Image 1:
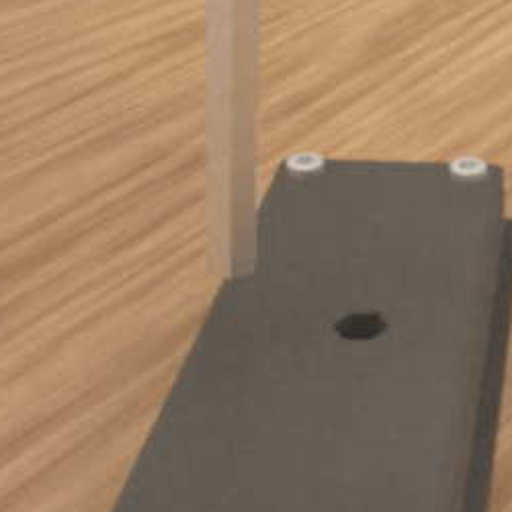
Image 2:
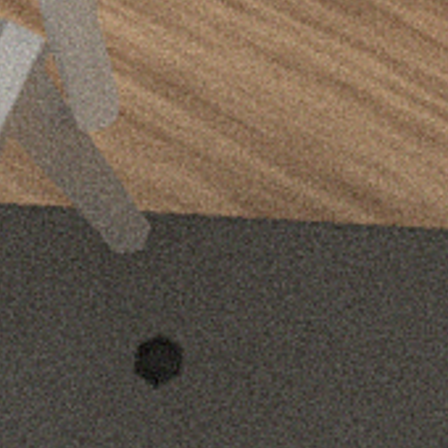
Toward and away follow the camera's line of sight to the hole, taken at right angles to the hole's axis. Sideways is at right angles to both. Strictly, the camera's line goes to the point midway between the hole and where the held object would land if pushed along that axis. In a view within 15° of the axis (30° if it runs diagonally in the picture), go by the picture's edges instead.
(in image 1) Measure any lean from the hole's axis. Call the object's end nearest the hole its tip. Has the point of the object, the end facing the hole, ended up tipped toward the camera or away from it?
Away from it
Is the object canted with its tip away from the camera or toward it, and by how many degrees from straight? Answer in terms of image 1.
Tip away from the camera, 2°
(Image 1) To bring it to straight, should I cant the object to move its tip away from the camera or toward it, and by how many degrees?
Tip toward the camera, 2°
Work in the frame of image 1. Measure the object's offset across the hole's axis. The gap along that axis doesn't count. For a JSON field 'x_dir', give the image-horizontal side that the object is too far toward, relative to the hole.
left
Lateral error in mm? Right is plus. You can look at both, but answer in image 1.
-15.9 mm
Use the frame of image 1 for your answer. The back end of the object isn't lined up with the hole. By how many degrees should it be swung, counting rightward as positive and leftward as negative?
-7°
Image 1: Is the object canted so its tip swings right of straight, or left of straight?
Left
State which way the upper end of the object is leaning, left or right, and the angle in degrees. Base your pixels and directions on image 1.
Right, 7 degrees
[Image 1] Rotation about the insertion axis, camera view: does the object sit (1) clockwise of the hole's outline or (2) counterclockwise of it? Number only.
1
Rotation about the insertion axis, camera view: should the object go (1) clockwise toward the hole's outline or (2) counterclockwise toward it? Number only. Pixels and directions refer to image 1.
2
